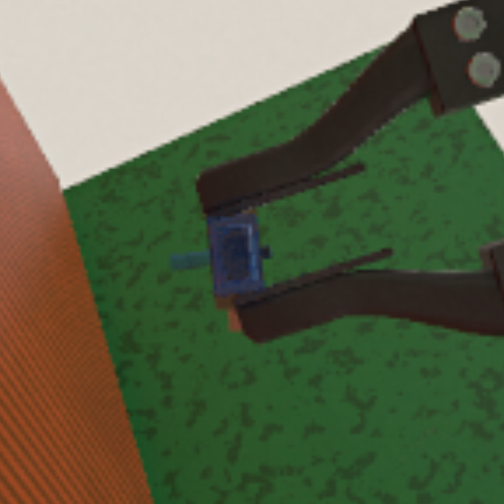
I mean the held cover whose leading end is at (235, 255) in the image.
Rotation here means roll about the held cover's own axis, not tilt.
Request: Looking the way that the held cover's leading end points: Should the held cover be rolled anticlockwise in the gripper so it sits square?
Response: no

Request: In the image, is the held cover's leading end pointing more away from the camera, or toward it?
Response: toward

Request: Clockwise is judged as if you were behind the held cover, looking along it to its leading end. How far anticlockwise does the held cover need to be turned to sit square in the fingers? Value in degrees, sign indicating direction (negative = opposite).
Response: -12
